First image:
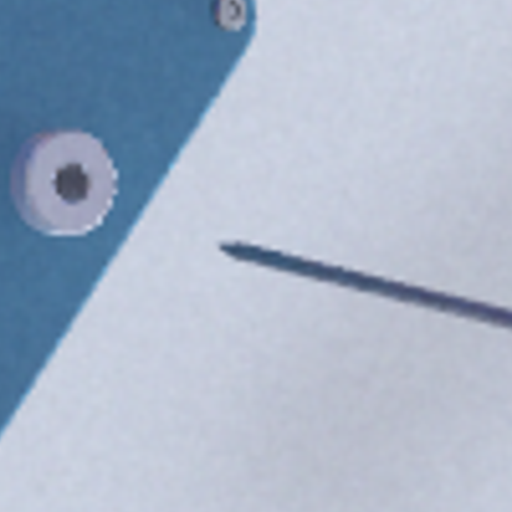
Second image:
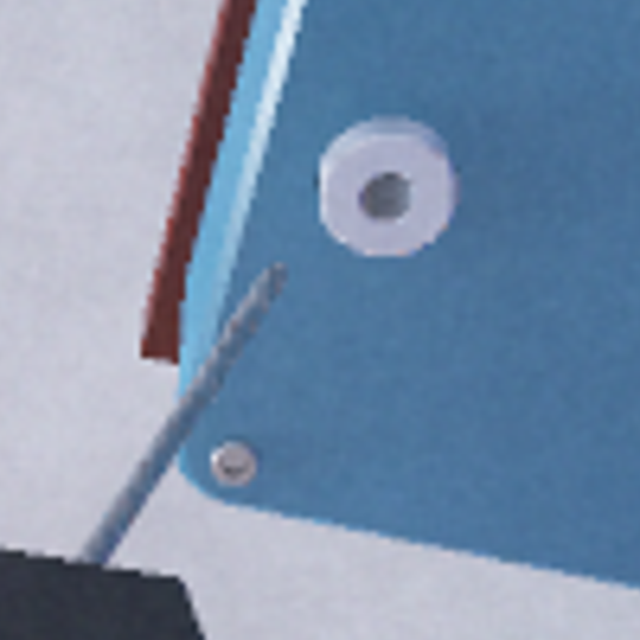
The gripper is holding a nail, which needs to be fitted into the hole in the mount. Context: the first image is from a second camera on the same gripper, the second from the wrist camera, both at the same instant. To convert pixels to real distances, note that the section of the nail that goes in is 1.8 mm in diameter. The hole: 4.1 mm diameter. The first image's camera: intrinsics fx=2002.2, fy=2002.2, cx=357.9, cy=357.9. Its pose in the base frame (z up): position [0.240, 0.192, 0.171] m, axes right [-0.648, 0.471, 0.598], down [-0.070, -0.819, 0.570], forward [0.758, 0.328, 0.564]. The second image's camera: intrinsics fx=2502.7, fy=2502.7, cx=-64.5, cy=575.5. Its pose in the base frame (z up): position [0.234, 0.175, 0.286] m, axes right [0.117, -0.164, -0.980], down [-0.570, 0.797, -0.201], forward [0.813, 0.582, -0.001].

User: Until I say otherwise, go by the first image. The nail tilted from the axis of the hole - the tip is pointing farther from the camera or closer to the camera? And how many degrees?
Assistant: closer, 12°
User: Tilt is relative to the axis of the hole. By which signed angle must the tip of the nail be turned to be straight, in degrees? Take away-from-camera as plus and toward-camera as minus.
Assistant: +12°
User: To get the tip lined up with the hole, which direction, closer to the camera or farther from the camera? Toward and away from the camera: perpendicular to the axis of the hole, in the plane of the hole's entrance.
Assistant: closer
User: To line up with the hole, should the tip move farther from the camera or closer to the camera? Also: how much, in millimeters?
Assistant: closer, 6 mm
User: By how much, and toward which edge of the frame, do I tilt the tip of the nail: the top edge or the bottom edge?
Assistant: 9° toward the bottom edge
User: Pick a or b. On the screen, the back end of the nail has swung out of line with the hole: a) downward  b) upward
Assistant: a
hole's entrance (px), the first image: [73, 182]
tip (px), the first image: [216, 245]
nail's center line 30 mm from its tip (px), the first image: [467, 308]
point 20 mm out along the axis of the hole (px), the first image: [188, 183]
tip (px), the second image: [284, 262]
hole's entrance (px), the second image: [388, 198]
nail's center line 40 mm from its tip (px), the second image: [112, 527]
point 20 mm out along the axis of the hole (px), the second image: [396, 323]
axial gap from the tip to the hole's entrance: 16 mm
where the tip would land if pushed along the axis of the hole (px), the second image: [285, 164]
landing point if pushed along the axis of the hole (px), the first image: [123, 241]
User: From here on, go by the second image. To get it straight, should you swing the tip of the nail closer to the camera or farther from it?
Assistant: closer
